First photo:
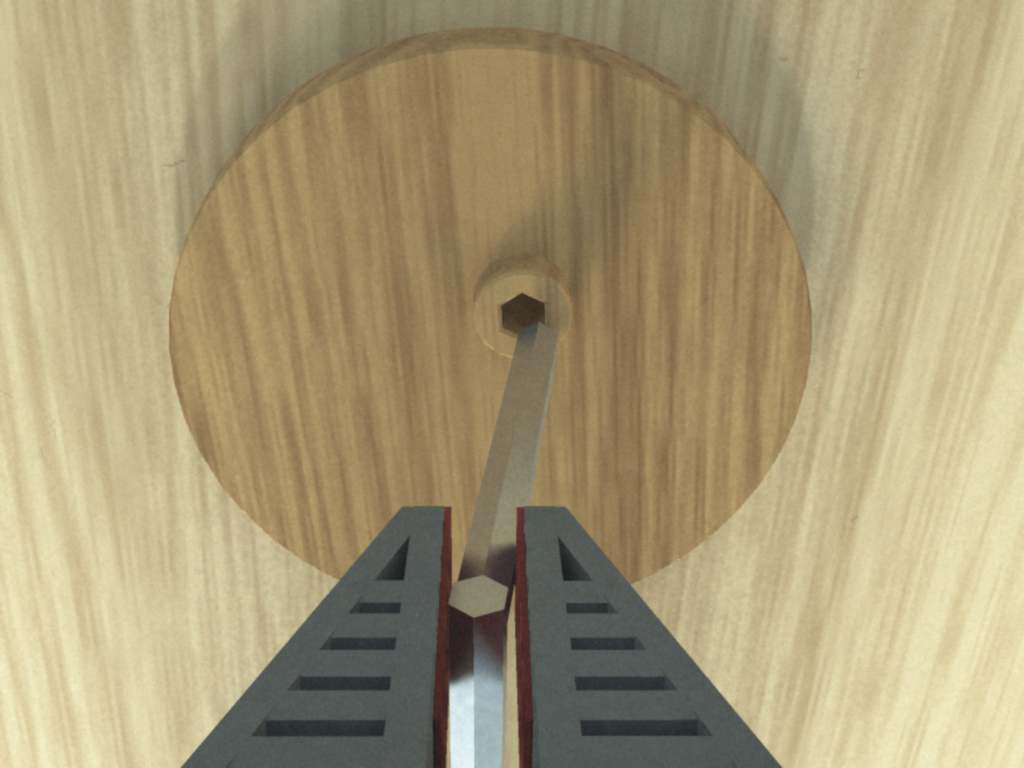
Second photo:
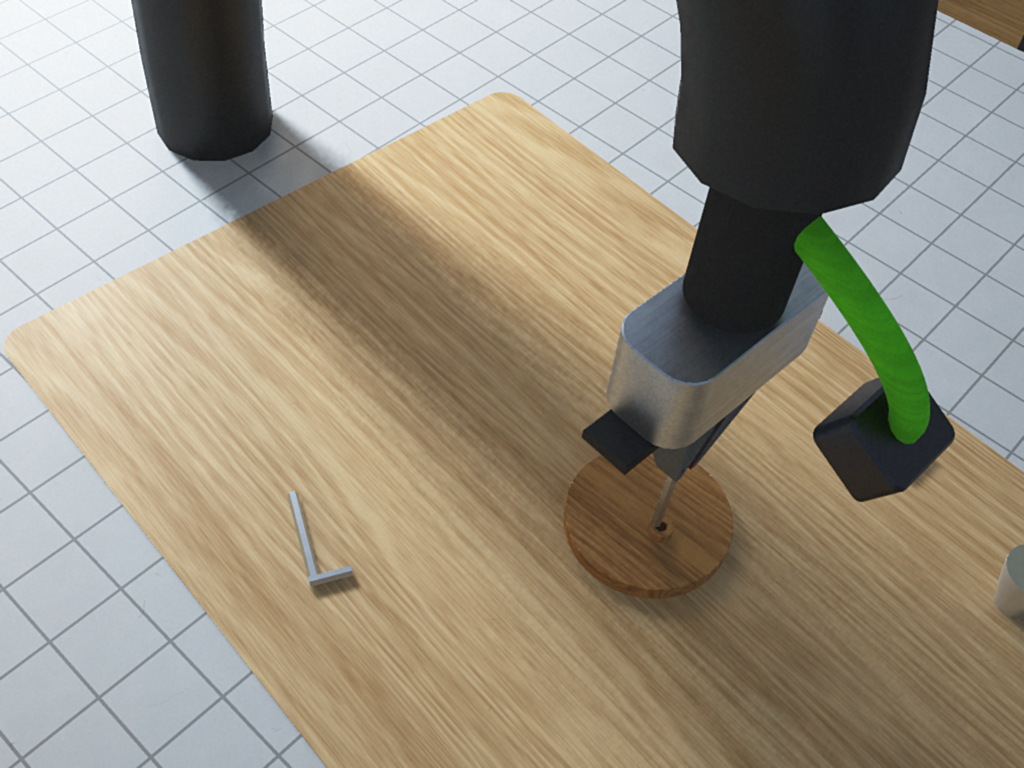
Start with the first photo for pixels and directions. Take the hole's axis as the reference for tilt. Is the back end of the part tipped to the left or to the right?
left

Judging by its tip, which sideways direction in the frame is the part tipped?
Right

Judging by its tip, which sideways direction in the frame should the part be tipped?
Left

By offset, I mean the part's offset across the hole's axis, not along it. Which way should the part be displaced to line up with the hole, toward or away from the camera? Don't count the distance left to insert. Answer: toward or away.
toward

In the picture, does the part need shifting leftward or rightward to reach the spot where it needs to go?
It needs shifting leftward.

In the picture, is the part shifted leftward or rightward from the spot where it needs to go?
It's shifted rightward.

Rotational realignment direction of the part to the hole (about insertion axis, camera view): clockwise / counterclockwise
counterclockwise

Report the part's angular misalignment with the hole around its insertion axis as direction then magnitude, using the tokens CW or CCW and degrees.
CW 4

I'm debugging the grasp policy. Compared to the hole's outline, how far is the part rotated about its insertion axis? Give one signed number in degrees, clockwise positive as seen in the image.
4°
